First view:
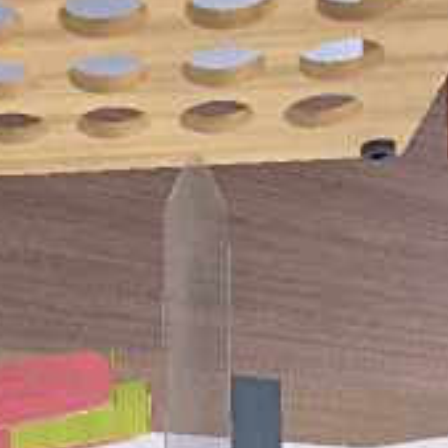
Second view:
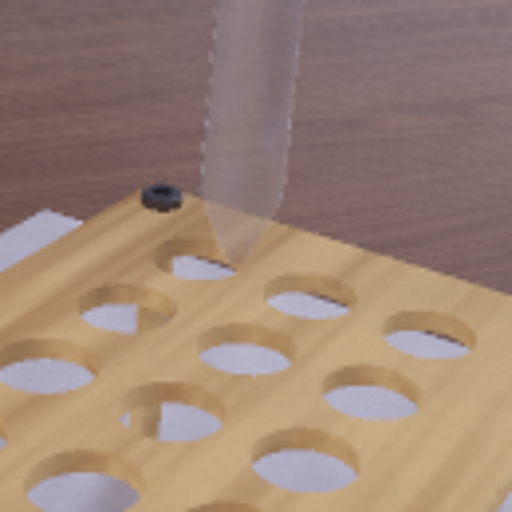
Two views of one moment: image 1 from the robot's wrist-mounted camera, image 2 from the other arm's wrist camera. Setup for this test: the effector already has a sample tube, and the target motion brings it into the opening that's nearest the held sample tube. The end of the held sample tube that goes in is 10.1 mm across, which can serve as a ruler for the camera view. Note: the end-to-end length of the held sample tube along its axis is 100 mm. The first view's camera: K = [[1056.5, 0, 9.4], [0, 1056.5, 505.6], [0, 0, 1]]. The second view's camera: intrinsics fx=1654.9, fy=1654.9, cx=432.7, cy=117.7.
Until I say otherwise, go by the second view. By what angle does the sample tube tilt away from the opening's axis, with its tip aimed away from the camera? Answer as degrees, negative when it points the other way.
0
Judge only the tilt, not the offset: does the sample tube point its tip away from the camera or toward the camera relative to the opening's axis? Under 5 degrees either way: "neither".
neither
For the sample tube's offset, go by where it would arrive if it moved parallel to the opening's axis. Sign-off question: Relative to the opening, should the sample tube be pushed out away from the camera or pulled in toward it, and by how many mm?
Out away from the camera, 4 mm
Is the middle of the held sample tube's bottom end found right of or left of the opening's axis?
left
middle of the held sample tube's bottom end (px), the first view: (194, 157)
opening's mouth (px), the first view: (223, 67)
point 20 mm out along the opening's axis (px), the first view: (224, 192)
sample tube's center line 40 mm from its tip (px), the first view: (197, 411)
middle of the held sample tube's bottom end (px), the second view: (235, 260)
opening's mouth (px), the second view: (246, 348)
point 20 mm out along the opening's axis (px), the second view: (260, 207)
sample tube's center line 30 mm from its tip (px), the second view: (257, 29)
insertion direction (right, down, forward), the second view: [-0.13, 0.92, 0.36]
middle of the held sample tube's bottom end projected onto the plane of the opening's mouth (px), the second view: (225, 362)
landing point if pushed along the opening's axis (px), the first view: (193, 68)
